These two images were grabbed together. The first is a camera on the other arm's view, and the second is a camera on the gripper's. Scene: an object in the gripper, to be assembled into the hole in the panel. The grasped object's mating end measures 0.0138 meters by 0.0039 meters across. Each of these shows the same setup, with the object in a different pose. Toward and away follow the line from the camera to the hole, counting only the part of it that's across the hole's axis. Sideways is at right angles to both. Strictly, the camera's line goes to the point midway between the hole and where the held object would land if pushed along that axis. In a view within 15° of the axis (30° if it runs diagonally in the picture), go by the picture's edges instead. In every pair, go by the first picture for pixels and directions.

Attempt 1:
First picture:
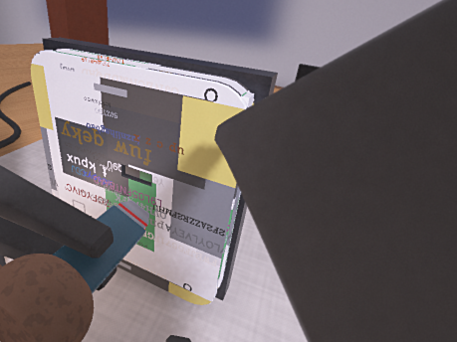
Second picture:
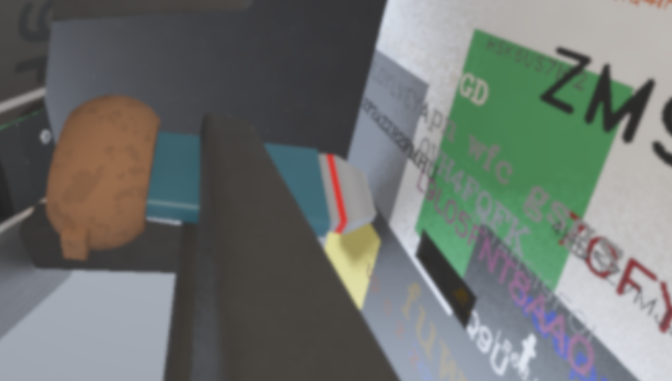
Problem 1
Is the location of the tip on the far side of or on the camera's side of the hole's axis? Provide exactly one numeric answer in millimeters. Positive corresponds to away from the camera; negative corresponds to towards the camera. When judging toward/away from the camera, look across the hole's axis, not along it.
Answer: -0.3

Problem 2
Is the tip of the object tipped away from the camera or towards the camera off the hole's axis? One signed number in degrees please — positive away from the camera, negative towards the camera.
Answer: 3

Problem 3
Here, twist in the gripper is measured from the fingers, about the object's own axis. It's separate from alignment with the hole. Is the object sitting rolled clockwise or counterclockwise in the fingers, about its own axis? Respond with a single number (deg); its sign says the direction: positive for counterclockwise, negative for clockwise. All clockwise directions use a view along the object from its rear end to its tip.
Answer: -24

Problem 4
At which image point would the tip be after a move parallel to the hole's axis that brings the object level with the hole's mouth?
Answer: x=154, y=195

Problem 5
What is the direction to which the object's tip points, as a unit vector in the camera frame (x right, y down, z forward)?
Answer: [0.38, -0.37, 0.85]

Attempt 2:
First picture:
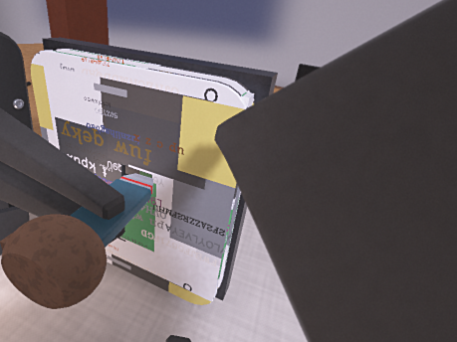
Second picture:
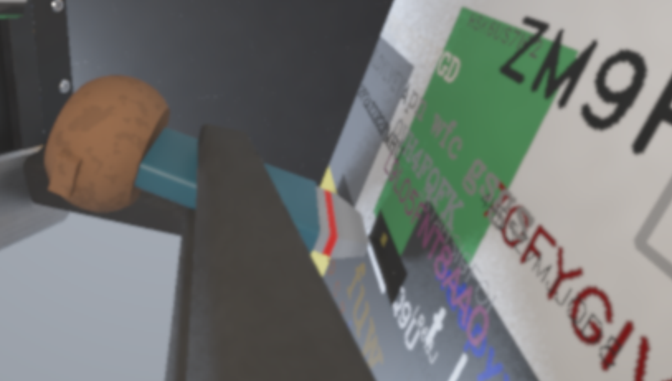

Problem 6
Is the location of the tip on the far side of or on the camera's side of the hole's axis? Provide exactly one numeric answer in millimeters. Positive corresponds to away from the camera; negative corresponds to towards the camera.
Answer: -4.7

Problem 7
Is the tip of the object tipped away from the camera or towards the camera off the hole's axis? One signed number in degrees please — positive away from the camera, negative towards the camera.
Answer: 2

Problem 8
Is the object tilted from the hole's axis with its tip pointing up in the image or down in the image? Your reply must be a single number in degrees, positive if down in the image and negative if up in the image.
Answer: -2

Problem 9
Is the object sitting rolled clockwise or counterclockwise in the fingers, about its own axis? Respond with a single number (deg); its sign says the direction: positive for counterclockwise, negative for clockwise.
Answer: -1

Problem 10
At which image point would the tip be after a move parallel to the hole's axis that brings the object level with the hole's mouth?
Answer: x=147, y=176

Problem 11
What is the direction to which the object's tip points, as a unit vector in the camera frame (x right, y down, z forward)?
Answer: [0.37, -0.41, 0.84]

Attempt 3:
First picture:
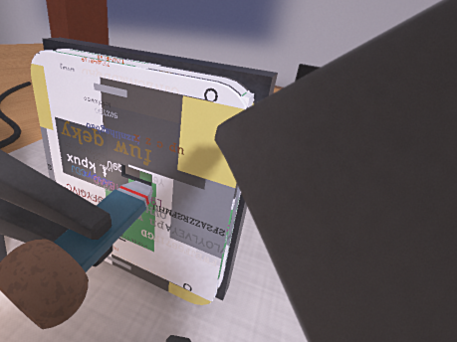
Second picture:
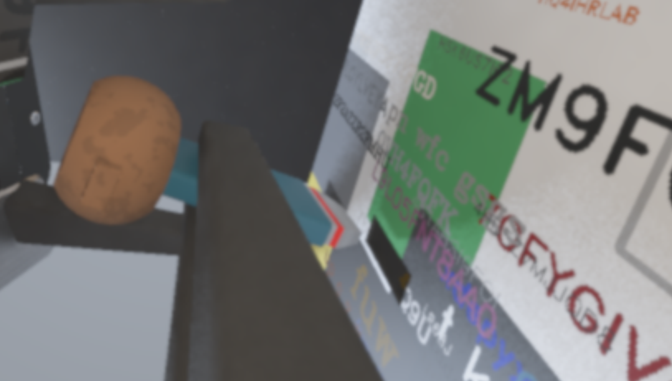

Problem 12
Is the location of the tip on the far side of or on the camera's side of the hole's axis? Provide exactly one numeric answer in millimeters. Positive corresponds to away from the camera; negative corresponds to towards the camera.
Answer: -4.4

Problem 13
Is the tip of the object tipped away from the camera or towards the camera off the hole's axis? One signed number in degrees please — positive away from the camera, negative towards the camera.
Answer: -13

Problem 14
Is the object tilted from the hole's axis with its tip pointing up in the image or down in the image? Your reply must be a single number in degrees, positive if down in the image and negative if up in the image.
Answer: -3

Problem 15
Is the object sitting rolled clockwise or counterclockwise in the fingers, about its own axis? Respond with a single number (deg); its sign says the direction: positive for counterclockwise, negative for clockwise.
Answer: 4

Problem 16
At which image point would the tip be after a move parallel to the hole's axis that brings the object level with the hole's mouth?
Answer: x=150, y=180

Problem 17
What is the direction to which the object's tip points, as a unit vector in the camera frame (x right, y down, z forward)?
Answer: [0.52, -0.54, 0.66]

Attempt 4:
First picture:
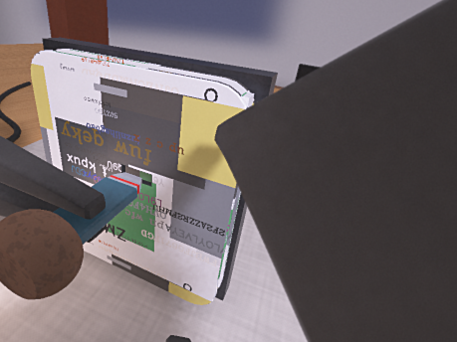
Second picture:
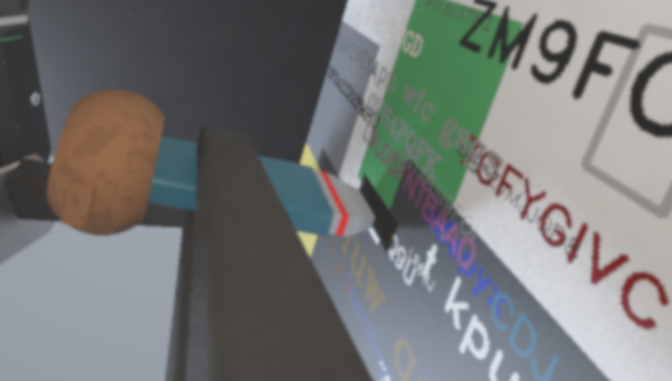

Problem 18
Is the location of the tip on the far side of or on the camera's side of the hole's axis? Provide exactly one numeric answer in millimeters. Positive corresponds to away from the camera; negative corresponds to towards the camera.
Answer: 0.0

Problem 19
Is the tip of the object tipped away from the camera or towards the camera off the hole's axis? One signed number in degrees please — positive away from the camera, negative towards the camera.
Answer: 0

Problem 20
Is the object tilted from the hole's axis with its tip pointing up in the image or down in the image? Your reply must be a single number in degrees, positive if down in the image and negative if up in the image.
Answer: 0

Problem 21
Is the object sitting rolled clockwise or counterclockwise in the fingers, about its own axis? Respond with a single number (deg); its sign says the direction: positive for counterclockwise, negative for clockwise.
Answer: 0

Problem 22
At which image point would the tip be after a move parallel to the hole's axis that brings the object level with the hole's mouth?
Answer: x=136, y=175

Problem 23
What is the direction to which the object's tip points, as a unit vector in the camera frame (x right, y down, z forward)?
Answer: [0.42, -0.40, 0.81]
